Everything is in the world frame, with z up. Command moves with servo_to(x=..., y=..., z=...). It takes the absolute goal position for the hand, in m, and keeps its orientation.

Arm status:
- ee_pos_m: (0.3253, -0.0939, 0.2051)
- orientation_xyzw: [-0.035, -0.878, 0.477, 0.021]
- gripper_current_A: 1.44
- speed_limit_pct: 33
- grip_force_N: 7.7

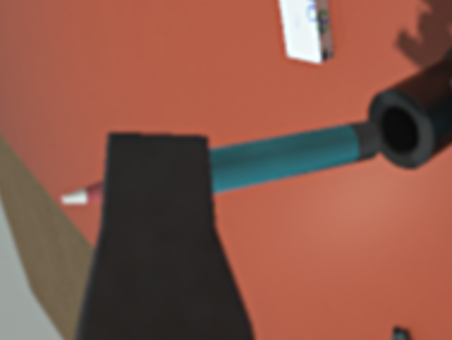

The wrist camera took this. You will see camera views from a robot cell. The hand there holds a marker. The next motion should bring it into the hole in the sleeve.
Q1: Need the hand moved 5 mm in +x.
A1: servo_to(x=0.3303, y=-0.0939, z=0.2051)

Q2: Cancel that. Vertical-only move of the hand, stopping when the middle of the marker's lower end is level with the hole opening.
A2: servo_to(x=0.3253, y=-0.0939, z=0.1990)
